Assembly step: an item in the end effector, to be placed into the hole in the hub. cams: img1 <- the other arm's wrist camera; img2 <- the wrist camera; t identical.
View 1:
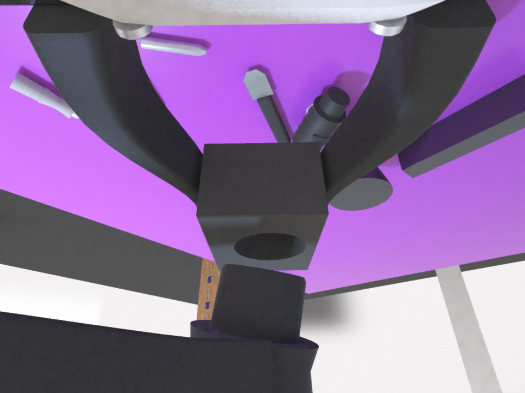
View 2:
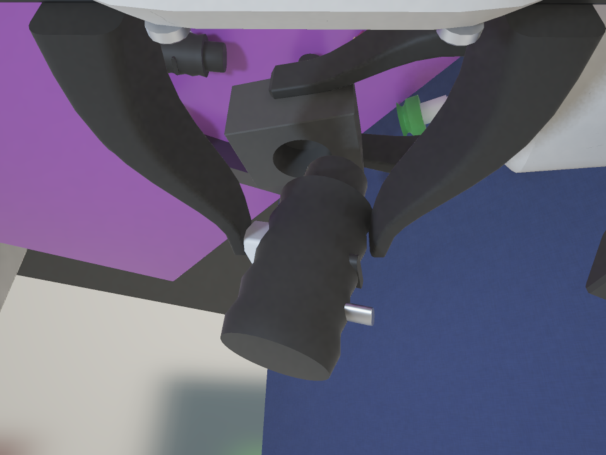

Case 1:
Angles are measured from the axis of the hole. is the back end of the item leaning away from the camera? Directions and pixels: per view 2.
no
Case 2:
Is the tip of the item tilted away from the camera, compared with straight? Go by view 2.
Yes
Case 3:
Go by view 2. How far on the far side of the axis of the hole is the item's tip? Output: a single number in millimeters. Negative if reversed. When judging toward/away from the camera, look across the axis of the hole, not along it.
-5.5
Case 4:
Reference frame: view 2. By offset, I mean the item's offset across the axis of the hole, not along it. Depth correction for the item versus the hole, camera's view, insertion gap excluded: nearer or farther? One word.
farther
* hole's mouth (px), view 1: (270, 248)
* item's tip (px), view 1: (264, 271)
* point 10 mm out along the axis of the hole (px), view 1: (270, 274)
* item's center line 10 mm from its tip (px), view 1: (258, 304)
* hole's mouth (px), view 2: (302, 160)
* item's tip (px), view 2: (336, 178)
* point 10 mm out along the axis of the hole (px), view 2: (302, 178)
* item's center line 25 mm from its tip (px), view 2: (320, 224)
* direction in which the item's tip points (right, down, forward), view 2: [0.30, -0.78, 0.55]
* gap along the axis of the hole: 13.9 mm
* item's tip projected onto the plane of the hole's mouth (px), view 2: (336, 152)
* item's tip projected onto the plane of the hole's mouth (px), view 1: (263, 230)
